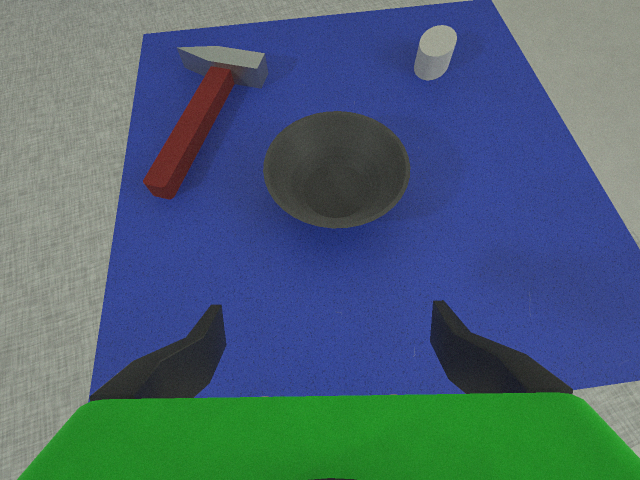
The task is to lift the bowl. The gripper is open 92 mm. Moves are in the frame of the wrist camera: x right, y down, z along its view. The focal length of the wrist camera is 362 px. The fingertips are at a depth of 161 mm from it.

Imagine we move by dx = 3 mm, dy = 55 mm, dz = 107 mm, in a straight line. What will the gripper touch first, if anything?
The table

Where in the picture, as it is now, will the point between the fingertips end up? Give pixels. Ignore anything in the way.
[328, 364]

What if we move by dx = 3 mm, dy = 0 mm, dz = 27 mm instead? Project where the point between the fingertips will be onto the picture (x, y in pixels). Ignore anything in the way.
[331, 311]

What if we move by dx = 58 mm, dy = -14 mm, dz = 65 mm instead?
[419, 277]
